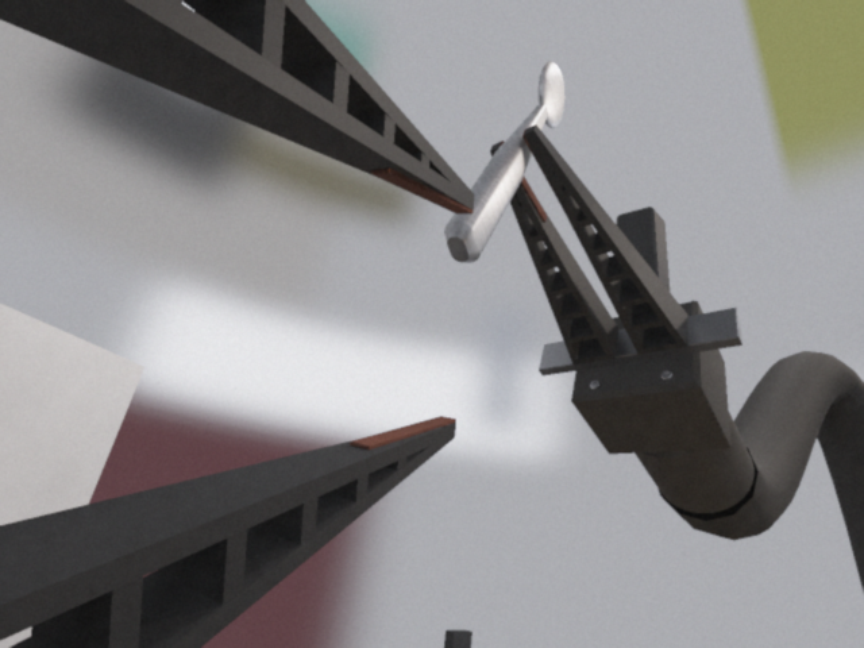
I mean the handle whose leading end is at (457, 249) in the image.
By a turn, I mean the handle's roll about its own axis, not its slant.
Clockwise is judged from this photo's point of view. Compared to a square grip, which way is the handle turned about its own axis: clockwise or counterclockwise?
clockwise
